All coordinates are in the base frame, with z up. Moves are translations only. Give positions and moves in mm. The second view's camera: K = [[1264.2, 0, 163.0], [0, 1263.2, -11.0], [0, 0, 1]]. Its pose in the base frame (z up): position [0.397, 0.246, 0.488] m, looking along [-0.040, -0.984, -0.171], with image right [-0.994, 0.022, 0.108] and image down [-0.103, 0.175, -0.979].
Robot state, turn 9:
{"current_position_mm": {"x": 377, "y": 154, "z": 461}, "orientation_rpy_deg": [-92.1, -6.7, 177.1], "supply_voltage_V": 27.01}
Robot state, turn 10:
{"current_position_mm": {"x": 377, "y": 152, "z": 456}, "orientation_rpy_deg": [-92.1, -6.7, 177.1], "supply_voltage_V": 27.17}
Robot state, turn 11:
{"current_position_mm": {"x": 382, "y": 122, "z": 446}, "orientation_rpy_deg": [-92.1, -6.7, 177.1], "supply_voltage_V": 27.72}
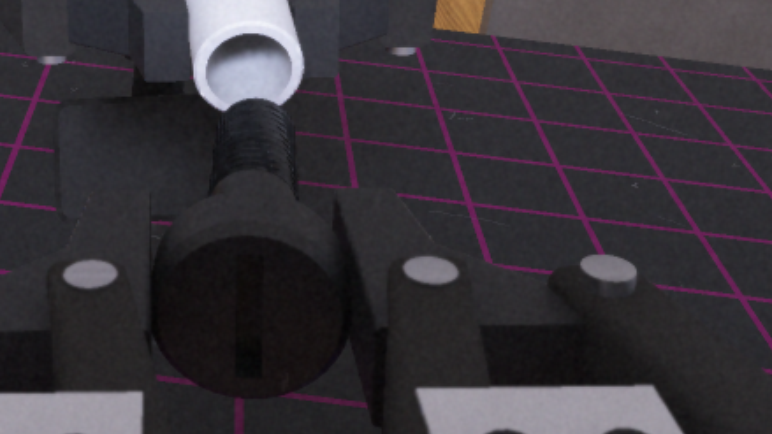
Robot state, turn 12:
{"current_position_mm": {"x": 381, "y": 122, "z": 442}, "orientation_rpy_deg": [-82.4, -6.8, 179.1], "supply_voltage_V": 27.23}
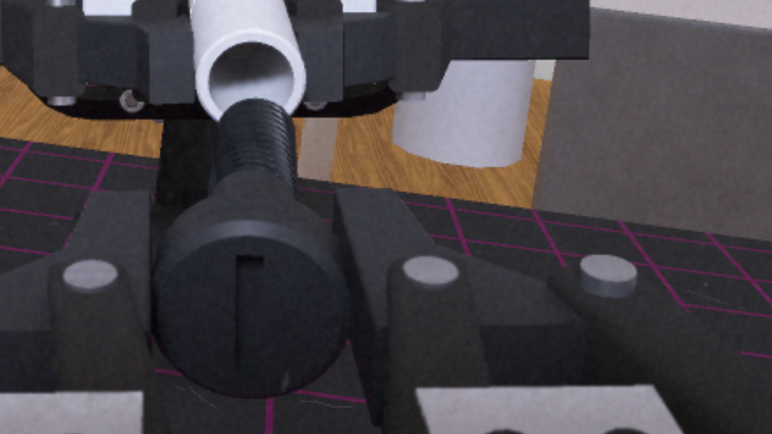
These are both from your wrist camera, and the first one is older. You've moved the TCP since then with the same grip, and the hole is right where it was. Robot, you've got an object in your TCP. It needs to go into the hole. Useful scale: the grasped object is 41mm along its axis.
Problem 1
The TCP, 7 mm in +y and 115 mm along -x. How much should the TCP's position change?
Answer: {"x": -115, "y": 7, "z": 0}
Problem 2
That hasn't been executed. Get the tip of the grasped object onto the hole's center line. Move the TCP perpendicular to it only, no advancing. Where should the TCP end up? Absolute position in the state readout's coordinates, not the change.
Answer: {"x": 381, "y": 122, "z": 445}
